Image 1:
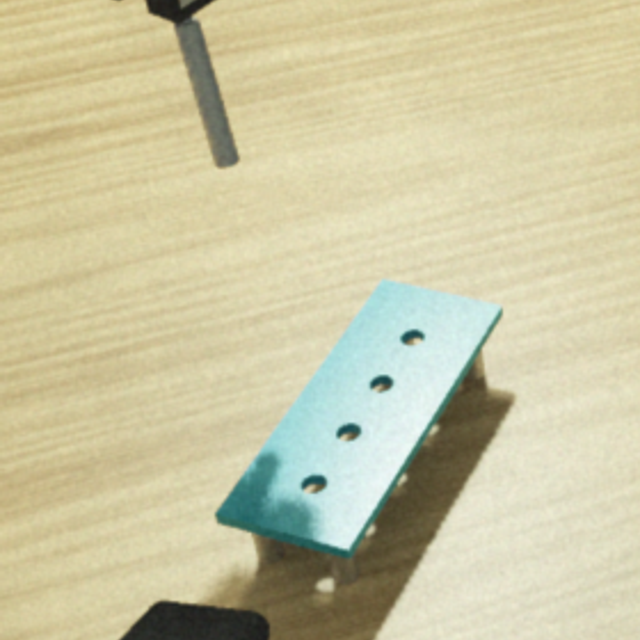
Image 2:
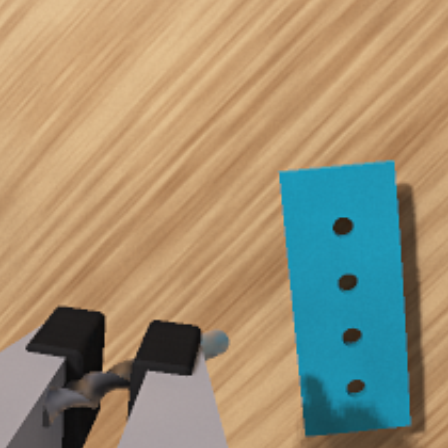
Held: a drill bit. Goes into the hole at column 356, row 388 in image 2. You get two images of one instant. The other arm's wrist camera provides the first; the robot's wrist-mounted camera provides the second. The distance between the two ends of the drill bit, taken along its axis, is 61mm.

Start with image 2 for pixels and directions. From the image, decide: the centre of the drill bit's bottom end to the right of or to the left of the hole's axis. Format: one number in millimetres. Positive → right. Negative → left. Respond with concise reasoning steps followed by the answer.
Leading end at [217, 341], hole at [356, 388]
Gap along the axis ≈ 42.8 mm
Pushed straight in, it lands at [230, 274]
Its miss has a component of 119.3 px left
Scale that way ≈ 4.19 px/mm
Offset = 119.3 / 4.19 = 28.5 mm
Answer: -28.5
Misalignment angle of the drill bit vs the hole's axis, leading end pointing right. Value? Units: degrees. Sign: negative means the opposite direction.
+15
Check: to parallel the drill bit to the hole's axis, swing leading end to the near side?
yes
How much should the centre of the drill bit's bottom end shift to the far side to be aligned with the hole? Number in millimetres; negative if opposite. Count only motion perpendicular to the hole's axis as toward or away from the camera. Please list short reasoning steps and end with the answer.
Image 2: leading end at [217, 341], hole at [356, 388]
Image 1: leading end at [228, 165], hole at [314, 483]
Let g be the gap along the axis, d the offset away from image 2's camera, and s the offset to the right in image 2
s ≈ -28.4 mm
In image 2 it looks -13.6 mm out along the axis: 0.43 g + 0.89 d + 0.15 s = -13.6
In image 1 it looks 60.0 mm out along the axis: 0.7 g - 0.56 d - 0.45 s = 60.0
Solving: g = 42.6 mm, d = -31.1 mm
Answer: +31.1
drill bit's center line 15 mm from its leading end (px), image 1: [205, 86]
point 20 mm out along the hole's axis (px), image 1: [296, 406]
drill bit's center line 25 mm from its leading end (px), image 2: [162, 363]
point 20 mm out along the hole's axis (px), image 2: [364, 425]
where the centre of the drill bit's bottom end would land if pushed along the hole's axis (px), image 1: [268, 337]
